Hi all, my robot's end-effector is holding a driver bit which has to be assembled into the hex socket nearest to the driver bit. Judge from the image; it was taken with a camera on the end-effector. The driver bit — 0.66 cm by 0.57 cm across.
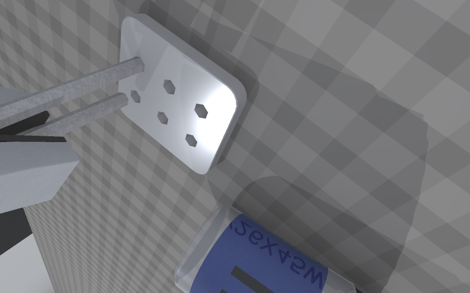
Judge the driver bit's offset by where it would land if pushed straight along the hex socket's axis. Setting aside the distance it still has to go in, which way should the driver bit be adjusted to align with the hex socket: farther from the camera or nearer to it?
Farther
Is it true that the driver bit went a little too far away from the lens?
No
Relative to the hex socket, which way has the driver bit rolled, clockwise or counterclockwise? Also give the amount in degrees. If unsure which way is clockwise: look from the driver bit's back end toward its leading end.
Hard to tell from this view: somewhere between 15° clockwise and 16° counterclockwise. A closer look or another angle would help.
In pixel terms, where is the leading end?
(124, 98)
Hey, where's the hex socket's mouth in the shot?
(135, 96)
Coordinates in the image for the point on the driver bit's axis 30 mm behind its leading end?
(61, 125)
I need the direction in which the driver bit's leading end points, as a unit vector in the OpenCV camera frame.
[0.52, -0.47, 0.72]
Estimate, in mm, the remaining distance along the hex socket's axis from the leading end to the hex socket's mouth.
7 mm
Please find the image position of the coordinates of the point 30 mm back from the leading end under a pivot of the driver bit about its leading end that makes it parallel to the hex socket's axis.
(61, 127)
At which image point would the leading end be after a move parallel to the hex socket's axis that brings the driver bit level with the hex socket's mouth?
(135, 92)
